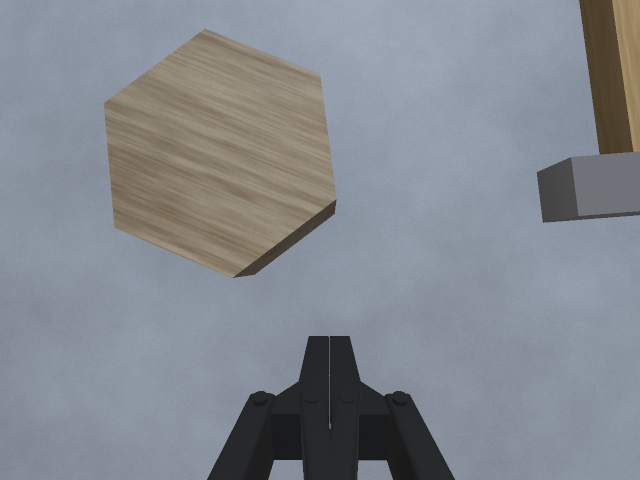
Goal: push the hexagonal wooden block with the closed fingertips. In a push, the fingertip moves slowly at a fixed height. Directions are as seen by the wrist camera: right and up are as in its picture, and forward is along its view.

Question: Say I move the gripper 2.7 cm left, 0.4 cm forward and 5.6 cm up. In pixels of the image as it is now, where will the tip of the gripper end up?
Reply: (262, 214)

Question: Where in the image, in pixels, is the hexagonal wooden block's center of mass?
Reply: (232, 164)

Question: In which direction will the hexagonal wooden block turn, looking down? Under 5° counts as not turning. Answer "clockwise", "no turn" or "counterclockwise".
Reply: no turn

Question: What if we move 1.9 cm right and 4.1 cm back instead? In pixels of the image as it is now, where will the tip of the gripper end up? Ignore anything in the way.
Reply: (400, 401)

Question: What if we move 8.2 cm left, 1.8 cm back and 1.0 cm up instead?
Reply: (91, 343)
